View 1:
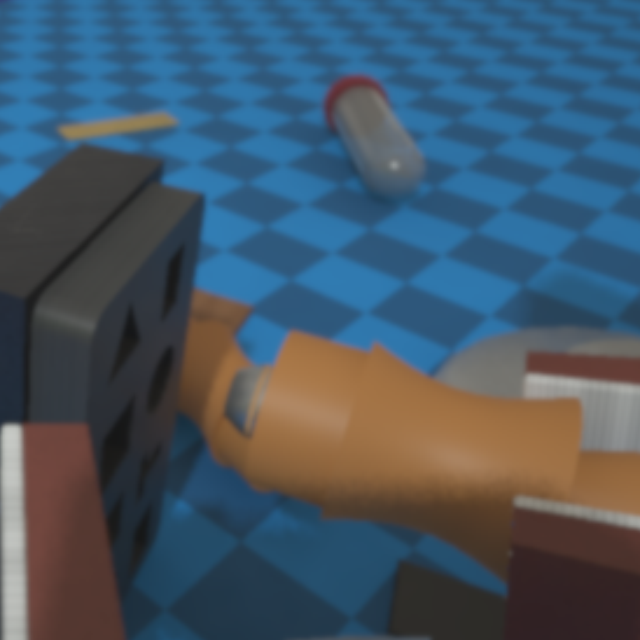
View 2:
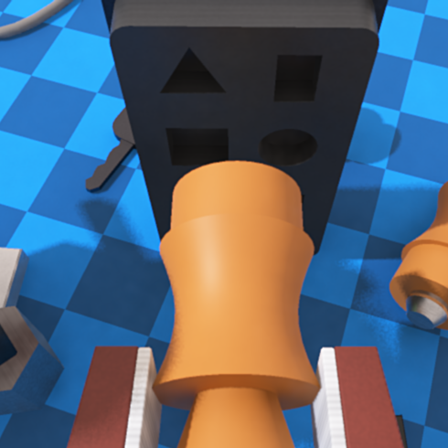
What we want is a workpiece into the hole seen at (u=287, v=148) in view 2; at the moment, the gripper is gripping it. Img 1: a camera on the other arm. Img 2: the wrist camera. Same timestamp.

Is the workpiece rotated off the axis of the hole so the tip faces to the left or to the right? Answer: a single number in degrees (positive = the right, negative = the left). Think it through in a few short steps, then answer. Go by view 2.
Tip at (237, 173)
50 mm back along its center line: (236, 393)
If it were straight, that would be at (236, 393)
The difference has a component of 0.0 px to the right
At about 5.34 px/mm, that's 0.0 / 5.34 = 0.0 mm
Its rear end leans asin(0.0 / 50) = 0° that way
Final answer: 0
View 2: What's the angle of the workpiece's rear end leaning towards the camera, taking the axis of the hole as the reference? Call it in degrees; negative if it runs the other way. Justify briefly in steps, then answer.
Tip at (237, 173)
50 mm back along its center line: (236, 393)
If it were straight, that would be at (236, 393)
The difference has a component of 0.0 px nearer to the camera
At about 1.26 px/mm, that's 0.0 / 1.26 = 0.0 mm
Its rear end leans asin(0.0 / 50) = 0° that way
Final answer: 0
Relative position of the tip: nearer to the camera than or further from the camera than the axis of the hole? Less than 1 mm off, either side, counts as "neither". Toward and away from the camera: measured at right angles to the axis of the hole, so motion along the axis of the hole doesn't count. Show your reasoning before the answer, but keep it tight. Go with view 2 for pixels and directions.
View 2: tip at (237, 173), hole at (287, 148)
View 1: tip at (231, 392), hole at (160, 380)
Let g be the gap along the axis, d the offset away from view 2's camera, and s the offset to the right in view 2
s ≈ -12.5 mm
In view 2 it looks 4.8 mm out along the axis: 0.79 g + 0.61 d + 0.03 s = 4.8
In view 1 it looks -1.9 mm across the axis (down is positive): 0.74 d - 0.67 s = -1.9
Solving: g = 17.3 mm, d = -13.9 mm
Final answer: Nearer
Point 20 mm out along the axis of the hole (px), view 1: (254, 411)
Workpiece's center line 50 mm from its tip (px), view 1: (541, 493)
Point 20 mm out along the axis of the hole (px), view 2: (290, 213)
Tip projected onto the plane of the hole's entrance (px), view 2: (237, 114)
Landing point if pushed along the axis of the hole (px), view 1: (142, 364)
